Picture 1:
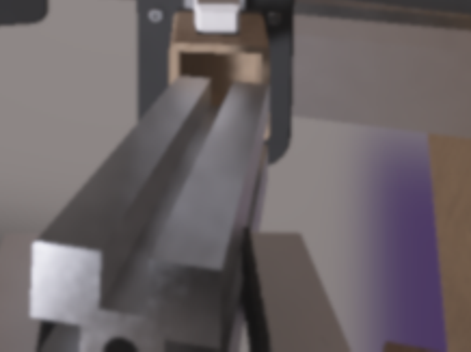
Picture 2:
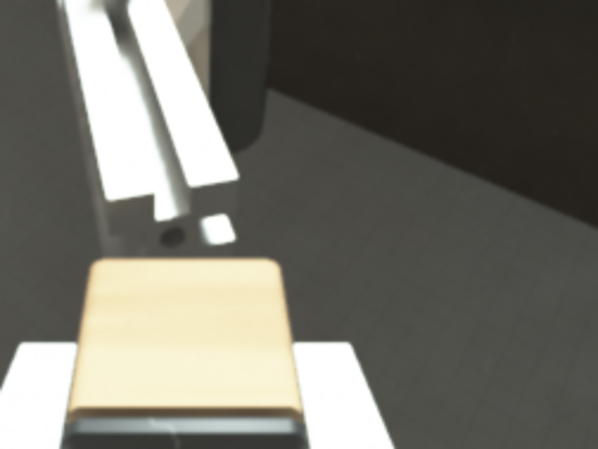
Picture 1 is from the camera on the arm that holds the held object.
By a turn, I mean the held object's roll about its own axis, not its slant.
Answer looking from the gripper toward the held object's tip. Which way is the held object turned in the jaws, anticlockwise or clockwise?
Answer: clockwise

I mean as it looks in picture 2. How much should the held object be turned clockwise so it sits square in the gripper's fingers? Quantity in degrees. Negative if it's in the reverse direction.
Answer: 3

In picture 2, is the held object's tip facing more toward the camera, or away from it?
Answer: toward
